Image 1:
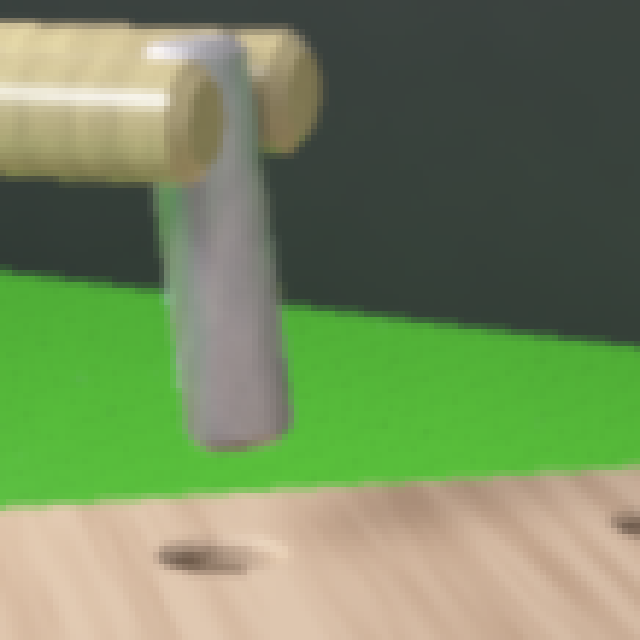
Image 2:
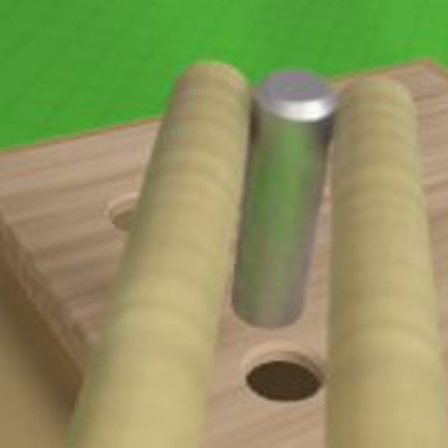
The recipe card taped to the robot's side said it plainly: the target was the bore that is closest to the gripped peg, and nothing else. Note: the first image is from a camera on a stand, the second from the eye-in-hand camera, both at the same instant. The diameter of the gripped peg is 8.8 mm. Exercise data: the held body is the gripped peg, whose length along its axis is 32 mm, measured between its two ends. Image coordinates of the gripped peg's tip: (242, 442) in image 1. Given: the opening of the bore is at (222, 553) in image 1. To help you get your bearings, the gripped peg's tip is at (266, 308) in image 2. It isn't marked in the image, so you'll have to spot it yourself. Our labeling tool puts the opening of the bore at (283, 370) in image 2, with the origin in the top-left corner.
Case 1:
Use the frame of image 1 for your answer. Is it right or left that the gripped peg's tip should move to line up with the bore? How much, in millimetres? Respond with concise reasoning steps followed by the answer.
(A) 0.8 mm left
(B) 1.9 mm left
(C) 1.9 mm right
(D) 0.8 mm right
Tip at (242, 442), bore at (222, 553)
Gap along the axis ≈ 8.8 mm
Pushed straight in, it lands at (244, 545)
Its miss has a component of 22.5 px right
Scale that way ≈ 12.09 px/mm
Offset = 22.5 / 12.09 = 1.9 mm
Answer: B

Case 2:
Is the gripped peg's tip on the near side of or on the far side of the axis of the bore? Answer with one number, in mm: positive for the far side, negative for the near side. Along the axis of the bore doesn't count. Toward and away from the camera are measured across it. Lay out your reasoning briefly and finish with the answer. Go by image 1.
Image 1: tip at (242, 442), bore at (222, 553)
Image 2: tip at (266, 308), bore at (283, 370)
Let g be the gap along the axis, d the offset away from image 1's camera, and s the offset to the right in image 1
s ≈ 1.9 mm
In image 1 it looks 9.1 mm out along the axis: 0.96 g + 0.28 d = 9.1
In image 2 it looks -2.8 mm across the axis (right is positive): -0.89 d - 0.46 s = -2.8
Solving: g = 8.8 mm, d = 2.2 mm
Answer: +2.2

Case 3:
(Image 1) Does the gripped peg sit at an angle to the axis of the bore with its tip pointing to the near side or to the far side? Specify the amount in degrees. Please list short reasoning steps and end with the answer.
If it were straight, the gripped peg would be seen about 76° from end-on
It's seen about 77° from end-on
Its back end leans 77 - 76 = 1° to the far side, so its tip points to the near side
Answer: 1° to the near side

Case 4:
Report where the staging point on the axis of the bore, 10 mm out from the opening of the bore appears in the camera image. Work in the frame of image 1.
(219, 435)

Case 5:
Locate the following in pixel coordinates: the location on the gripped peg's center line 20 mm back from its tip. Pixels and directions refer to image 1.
(210, 198)

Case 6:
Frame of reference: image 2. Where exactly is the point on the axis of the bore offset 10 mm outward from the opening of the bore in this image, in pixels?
(290, 306)

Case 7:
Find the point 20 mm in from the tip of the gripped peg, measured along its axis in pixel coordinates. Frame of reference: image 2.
(284, 178)

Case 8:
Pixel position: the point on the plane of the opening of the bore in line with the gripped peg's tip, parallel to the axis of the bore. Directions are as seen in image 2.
(261, 365)

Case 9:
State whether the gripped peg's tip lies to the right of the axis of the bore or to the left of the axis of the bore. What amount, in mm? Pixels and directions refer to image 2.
2.8 mm left

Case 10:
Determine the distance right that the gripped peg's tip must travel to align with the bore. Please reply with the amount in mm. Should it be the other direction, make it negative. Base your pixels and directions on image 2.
+2.8
